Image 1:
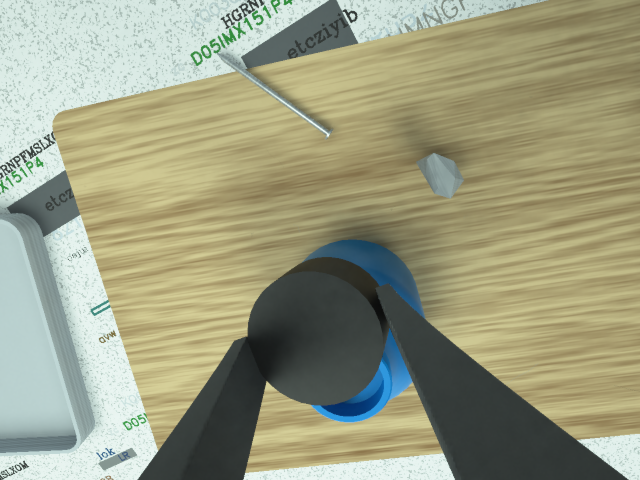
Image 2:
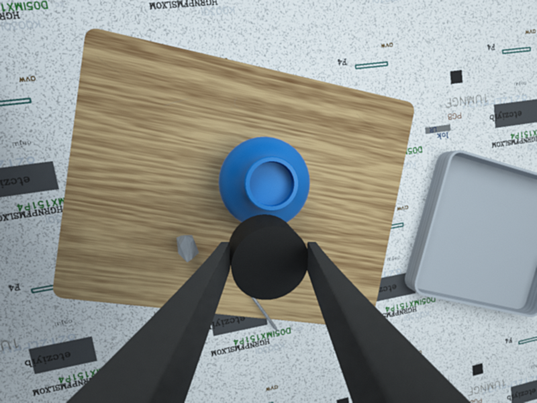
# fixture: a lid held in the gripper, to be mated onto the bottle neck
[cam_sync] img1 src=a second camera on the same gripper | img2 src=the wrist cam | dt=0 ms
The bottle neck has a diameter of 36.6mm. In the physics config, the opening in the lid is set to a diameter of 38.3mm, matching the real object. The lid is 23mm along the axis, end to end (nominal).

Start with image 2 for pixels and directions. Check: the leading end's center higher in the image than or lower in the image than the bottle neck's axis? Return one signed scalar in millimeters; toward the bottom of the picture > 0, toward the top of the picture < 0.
38
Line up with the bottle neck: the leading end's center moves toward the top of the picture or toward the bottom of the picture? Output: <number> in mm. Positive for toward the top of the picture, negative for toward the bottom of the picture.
38
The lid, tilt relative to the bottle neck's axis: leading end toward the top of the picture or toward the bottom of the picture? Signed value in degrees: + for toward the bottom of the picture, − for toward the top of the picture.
-9
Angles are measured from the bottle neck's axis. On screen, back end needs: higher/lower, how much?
Higher, 9°
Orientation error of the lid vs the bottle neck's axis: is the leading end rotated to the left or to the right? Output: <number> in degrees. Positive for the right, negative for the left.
-5
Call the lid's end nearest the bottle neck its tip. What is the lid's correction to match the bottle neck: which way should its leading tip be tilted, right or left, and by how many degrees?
Right, 5 degrees
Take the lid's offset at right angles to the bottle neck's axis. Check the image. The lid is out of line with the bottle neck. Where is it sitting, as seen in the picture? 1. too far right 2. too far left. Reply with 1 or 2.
2
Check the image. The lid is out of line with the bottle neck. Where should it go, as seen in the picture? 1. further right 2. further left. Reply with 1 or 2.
1
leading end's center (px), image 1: (329, 316)
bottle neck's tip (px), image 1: (346, 384)
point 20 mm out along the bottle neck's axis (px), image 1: (344, 414)
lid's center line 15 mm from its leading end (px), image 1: (319, 331)
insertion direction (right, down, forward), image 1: [0.10, -0.26, 0.96]
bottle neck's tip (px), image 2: (272, 183)
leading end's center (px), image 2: (262, 247)
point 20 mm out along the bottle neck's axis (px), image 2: (277, 184)
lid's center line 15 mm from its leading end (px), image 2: (268, 258)
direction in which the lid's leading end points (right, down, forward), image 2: [-0.21, -0.23, 0.95]
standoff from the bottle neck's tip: 20 mm
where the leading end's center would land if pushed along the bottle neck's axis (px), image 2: (259, 240)
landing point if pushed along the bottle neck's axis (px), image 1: (333, 294)
